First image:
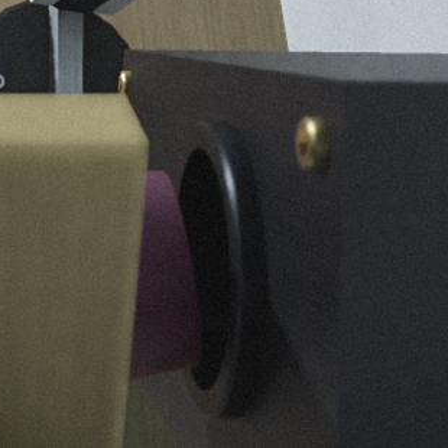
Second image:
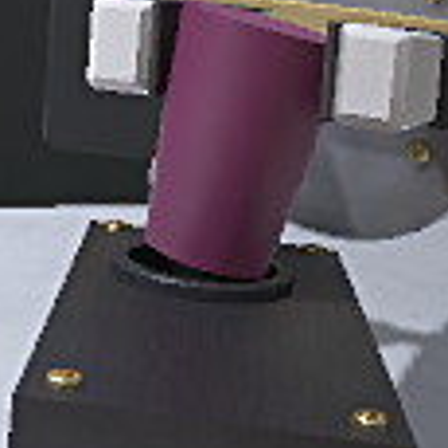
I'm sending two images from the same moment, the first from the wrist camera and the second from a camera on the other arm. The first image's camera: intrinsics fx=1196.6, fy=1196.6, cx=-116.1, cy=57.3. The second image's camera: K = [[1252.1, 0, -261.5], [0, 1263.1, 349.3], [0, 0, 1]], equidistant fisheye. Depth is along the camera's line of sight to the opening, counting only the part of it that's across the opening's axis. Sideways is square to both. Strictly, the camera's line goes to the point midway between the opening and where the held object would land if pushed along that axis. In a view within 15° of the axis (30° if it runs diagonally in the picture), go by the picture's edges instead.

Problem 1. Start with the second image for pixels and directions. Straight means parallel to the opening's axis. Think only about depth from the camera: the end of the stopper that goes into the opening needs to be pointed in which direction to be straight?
Toward the camera
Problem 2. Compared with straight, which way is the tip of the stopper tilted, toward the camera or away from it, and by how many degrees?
Away from the camera, 2°
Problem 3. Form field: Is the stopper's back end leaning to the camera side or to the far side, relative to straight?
The back end leans 2° to the camera side.
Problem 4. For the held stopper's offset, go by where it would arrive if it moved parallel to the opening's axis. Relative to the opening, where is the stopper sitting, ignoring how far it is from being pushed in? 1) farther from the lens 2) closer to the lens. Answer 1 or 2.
2
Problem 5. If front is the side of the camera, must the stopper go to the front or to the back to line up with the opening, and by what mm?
To the back, 2 mm.
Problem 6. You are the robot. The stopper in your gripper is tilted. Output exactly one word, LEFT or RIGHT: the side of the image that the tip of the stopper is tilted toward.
LEFT
